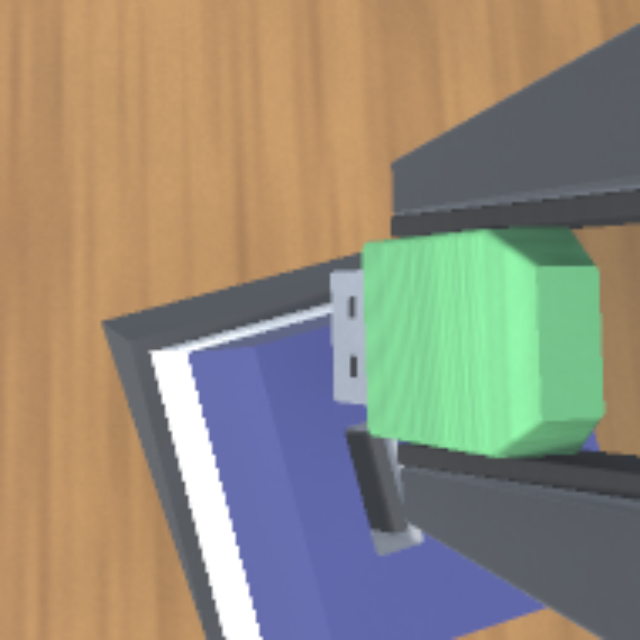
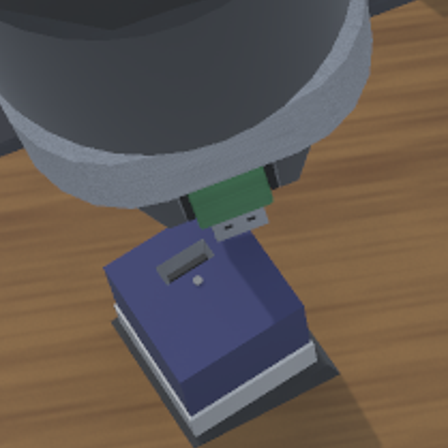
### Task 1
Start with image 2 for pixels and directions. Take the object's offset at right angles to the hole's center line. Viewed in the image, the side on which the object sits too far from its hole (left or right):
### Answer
Right
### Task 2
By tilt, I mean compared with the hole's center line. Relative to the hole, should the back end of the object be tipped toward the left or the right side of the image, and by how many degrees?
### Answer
Toward the right side, 3 degrees
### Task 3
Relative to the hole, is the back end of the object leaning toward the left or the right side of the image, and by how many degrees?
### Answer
Toward the left side, 3 degrees
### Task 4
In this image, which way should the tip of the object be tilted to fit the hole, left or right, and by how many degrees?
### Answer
Left, 3 degrees
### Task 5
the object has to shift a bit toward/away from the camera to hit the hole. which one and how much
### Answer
toward, 5 mm
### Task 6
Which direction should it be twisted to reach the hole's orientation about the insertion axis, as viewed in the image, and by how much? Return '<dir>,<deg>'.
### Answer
counterclockwise,13
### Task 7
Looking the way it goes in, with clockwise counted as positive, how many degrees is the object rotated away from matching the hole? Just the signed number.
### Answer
+13
